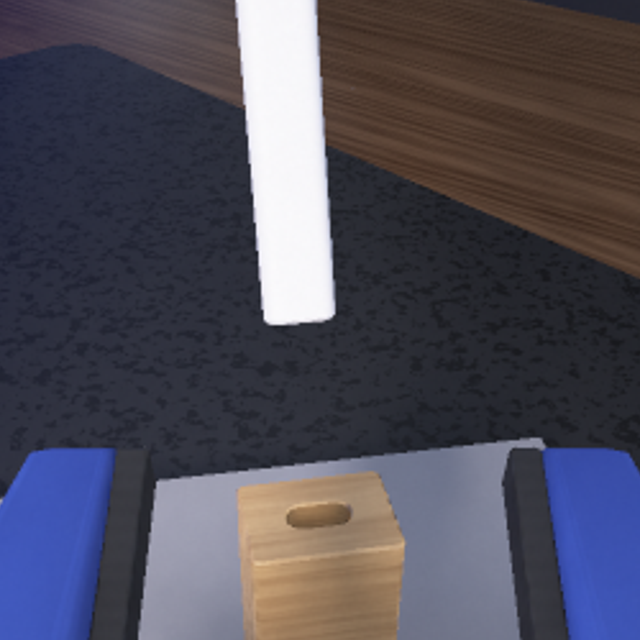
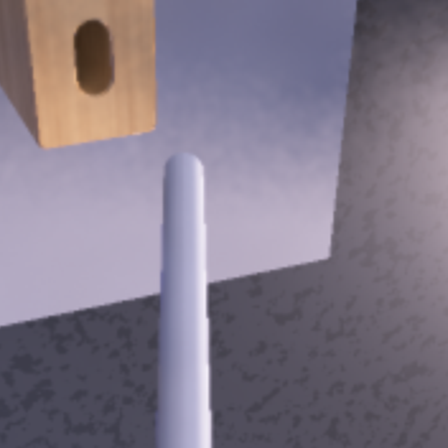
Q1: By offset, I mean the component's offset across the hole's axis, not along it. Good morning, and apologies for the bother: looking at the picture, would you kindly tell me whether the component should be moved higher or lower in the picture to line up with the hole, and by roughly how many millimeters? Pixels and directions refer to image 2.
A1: Higher, by 3 mm
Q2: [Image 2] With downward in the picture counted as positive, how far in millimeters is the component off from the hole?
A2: +3 mm
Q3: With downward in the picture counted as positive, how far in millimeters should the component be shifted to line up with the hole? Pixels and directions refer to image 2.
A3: -3 mm
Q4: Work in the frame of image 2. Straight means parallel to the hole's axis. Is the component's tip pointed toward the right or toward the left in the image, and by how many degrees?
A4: Toward the right, 21°
